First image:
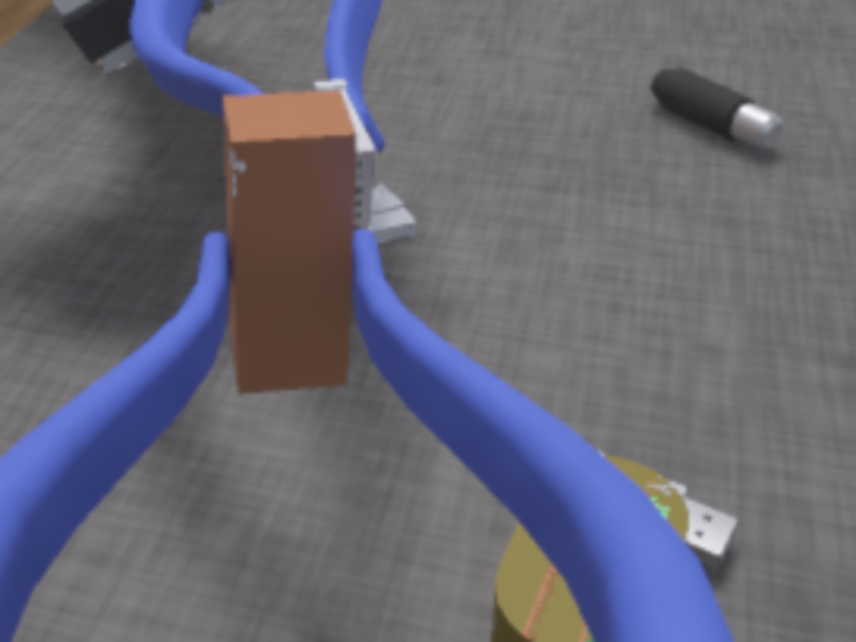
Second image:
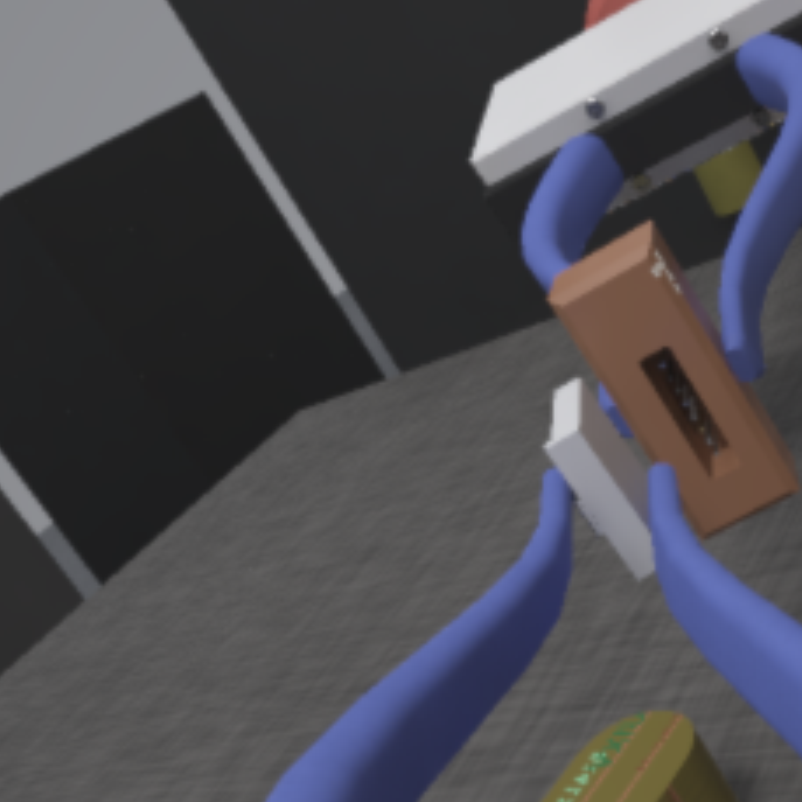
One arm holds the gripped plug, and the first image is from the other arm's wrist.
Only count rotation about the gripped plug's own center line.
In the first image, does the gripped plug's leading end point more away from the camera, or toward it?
toward
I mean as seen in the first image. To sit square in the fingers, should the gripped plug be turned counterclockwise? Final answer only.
yes
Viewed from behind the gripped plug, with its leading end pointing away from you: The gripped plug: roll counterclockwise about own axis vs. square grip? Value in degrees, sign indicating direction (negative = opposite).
30
